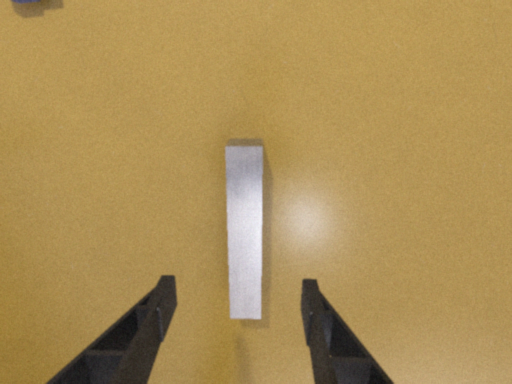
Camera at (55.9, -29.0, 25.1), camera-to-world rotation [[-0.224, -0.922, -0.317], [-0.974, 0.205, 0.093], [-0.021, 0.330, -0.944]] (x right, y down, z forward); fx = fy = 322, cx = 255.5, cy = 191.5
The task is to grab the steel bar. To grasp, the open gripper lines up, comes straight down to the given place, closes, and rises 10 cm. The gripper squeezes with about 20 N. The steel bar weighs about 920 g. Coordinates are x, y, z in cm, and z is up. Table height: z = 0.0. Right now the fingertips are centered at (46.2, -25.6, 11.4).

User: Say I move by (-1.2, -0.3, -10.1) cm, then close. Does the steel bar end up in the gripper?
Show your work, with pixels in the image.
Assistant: Open fingertips: (215, 225) and (293, 227)
Their height above the table: 1.3 cm
Way in: clear.
The fingers overlap it by 1.8 cm from their tips.
Width at the pads: 2.5 cm
Once gripped, the pads press on it head-on.
Weight: about 920 g
Center of mass: (245, 231), 0.3 cm horizontally from the middle of where it's gripped
The pads can hold that.
Answer: Yes.
